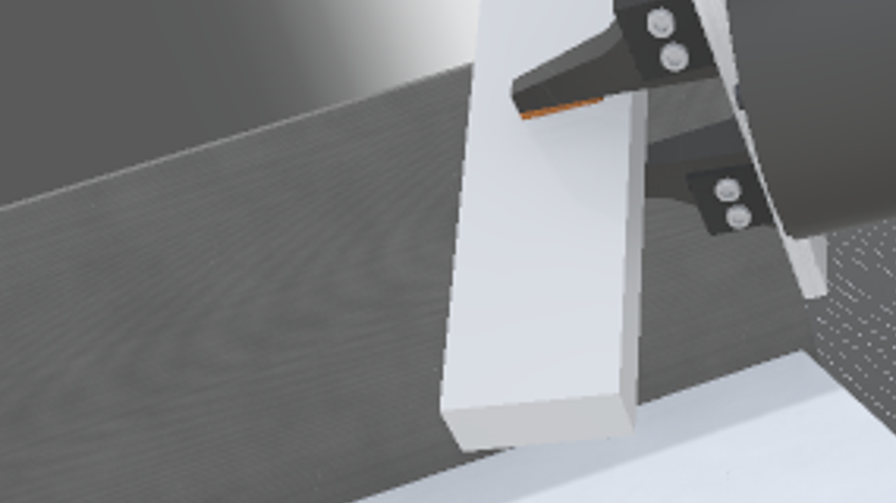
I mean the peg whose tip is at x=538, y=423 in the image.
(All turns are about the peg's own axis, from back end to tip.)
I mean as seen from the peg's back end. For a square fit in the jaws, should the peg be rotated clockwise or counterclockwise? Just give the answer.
clockwise

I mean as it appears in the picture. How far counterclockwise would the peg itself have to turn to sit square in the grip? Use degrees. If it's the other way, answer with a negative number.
7

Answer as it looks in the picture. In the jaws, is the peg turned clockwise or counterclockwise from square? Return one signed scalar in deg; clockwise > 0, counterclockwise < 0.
7

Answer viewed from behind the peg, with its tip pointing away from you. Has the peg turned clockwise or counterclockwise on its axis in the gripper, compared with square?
counterclockwise
